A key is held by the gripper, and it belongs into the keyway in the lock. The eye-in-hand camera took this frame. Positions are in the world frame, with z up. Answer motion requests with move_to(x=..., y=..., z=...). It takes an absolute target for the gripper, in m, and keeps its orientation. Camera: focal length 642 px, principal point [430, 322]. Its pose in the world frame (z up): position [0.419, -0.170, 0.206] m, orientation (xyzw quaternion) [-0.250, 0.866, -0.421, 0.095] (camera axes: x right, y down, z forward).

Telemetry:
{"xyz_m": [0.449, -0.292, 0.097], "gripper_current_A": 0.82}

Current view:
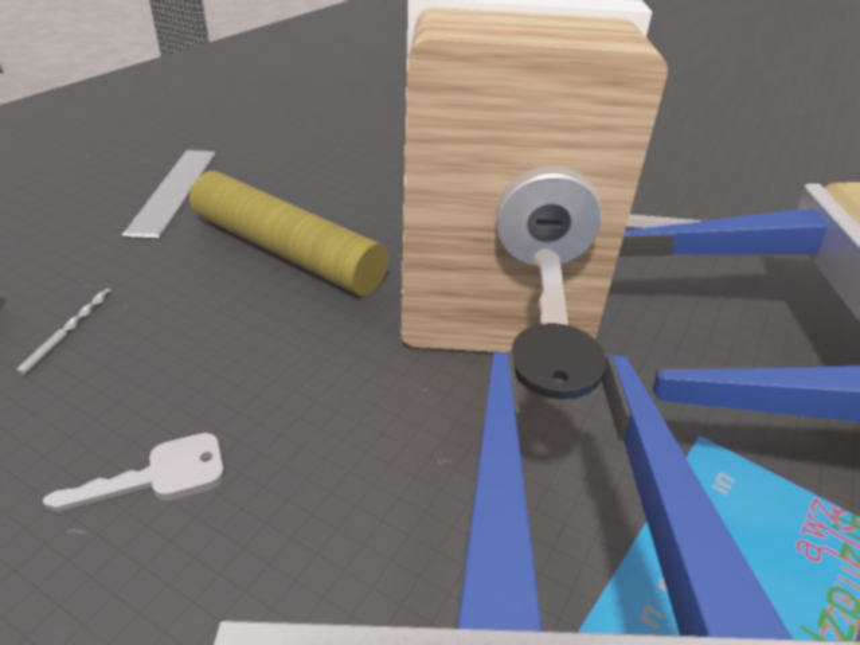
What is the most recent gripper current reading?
0.82 A
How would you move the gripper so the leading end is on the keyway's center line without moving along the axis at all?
move_to(x=0.449, y=-0.292, z=0.105)
